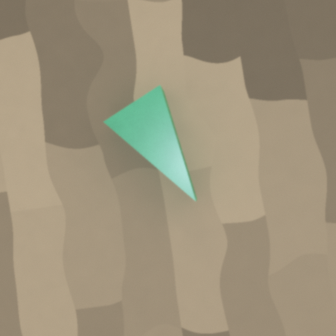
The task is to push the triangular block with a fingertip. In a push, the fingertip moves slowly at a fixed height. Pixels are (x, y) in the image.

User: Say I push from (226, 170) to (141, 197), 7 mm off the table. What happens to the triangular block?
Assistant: It slides, and turns clockwise by about 55° (seen from above).
